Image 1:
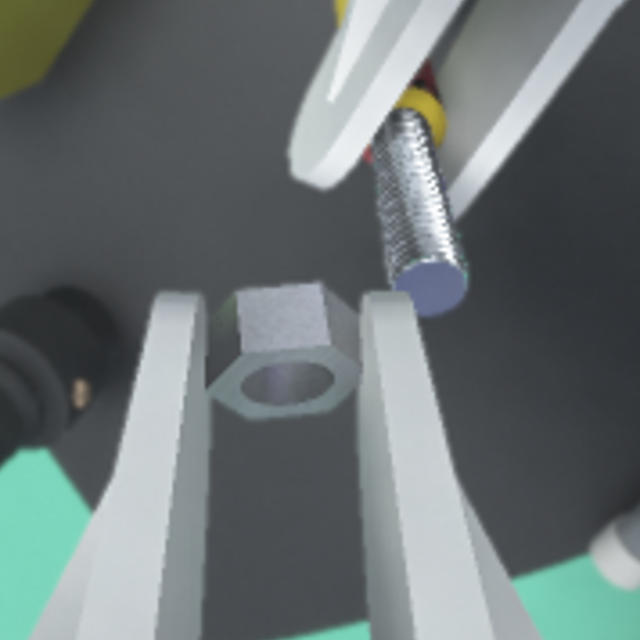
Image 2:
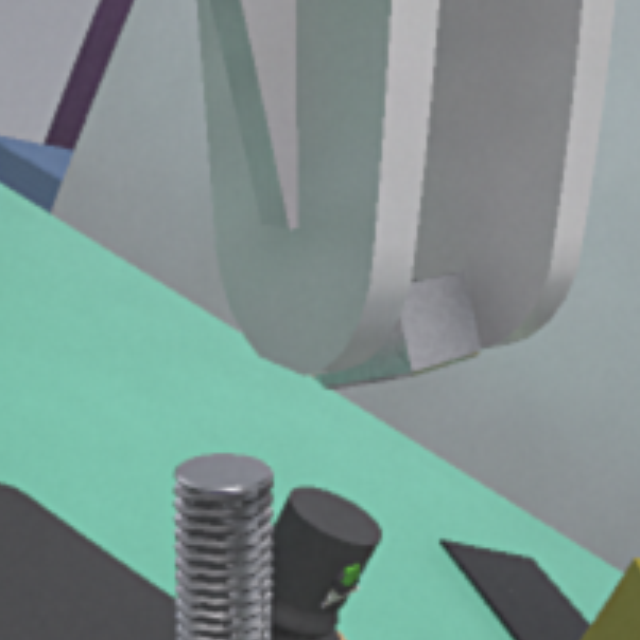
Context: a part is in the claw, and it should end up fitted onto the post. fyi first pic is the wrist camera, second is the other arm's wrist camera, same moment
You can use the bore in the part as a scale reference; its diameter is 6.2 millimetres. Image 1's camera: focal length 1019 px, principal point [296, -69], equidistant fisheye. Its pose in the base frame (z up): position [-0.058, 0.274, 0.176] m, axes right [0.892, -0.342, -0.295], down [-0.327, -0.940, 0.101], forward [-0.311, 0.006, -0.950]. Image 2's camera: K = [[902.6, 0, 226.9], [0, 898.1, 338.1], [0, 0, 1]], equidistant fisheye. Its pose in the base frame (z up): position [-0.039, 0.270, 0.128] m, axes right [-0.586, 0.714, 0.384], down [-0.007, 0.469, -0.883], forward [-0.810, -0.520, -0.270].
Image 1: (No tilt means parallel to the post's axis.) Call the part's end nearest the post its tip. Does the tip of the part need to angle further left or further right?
Further right
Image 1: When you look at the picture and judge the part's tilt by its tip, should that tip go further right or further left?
The tip should go further right.
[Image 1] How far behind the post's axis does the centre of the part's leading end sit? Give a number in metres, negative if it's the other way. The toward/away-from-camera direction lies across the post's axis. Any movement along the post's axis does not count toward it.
-0.003
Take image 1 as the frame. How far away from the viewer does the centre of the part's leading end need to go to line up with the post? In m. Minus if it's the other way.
0.003
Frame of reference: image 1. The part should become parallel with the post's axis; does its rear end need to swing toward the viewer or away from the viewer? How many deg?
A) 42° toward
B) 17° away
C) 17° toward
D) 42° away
C
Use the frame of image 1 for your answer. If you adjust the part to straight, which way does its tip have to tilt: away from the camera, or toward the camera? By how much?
Away from the camera, 17 degrees
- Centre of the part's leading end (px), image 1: [279, 321]
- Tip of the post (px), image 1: [430, 289]
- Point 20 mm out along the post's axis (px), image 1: [468, 497]
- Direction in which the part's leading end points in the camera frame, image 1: [-0.12, -0.59, 0.80]
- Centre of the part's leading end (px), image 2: [396, 370]
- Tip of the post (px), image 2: [223, 469]
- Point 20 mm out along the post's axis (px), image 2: [225, 118]
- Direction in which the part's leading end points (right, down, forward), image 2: [0.22, 0.98, 0.03]
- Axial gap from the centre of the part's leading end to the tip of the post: 0.005 m
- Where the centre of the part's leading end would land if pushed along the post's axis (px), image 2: [392, 446]
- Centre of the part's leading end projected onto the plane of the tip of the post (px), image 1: [279, 276]
